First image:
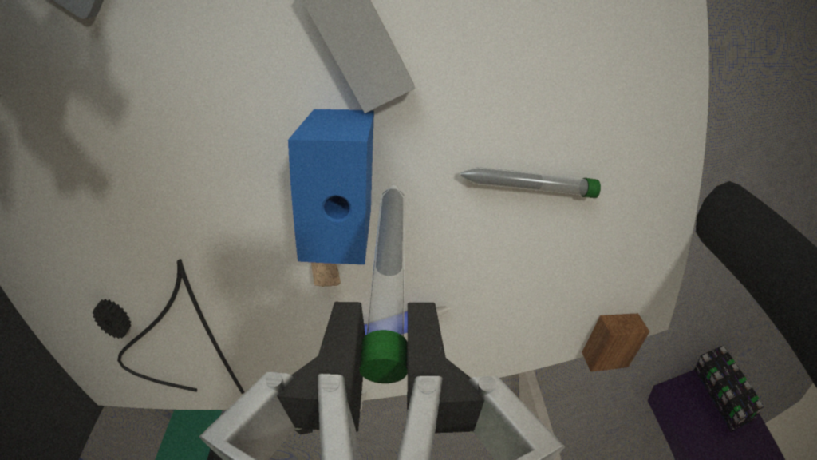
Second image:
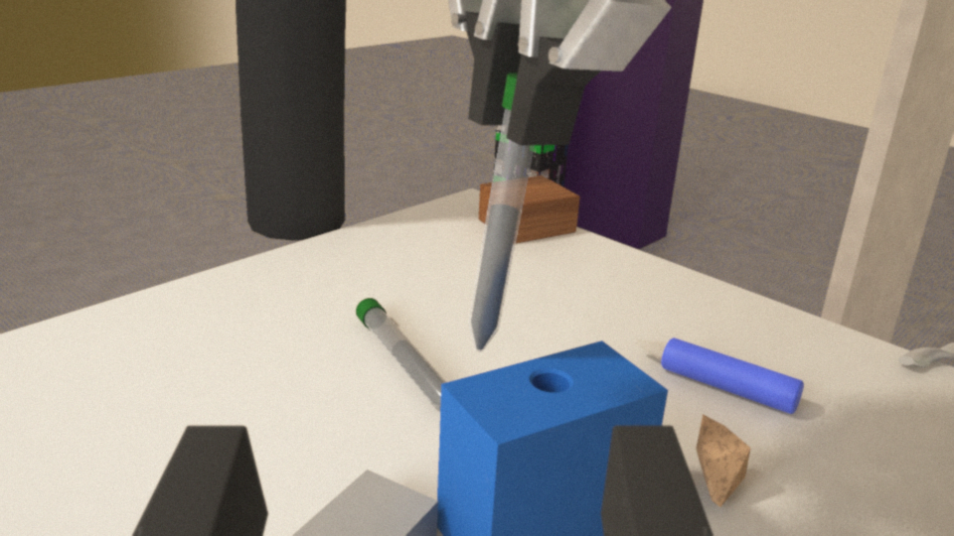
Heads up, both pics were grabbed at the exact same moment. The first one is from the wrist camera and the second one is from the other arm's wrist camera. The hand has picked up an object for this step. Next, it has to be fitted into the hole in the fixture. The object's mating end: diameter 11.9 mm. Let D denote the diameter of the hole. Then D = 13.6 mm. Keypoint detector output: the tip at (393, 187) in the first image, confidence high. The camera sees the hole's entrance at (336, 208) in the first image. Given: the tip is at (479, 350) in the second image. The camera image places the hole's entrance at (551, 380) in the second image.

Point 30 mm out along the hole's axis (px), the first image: (328, 240)
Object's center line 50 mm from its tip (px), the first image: (389, 253)
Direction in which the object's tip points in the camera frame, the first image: [0.00, -0.60, 0.80]
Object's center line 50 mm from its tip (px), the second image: (501, 228)
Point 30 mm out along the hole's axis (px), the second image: (558, 307)
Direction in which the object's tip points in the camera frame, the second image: [-0.16, 0.91, 0.39]
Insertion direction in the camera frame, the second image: [-0.05, 0.90, 0.43]
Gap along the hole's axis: 0.3 mm
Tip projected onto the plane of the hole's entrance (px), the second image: (479, 350)
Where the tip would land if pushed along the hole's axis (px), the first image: (393, 187)

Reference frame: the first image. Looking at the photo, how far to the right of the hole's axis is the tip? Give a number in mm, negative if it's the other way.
27.0

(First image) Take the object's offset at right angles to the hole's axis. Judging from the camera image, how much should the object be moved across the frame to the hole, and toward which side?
27.0 mm toward the left

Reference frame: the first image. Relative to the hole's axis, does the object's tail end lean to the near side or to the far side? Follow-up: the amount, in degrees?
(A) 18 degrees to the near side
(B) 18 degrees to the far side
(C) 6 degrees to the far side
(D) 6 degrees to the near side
C

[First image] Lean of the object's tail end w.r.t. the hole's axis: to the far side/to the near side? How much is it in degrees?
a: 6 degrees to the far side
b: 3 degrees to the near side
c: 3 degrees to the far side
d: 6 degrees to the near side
a

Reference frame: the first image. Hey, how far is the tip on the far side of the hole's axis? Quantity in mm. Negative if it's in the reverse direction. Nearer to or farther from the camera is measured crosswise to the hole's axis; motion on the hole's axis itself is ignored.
-16.9
